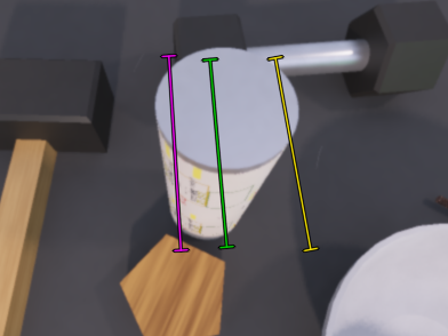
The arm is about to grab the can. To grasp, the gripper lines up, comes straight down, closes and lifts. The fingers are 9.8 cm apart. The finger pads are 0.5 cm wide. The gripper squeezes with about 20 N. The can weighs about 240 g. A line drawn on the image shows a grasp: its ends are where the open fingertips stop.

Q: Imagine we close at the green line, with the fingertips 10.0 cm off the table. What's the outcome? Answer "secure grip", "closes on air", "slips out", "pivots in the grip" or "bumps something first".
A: secure grip
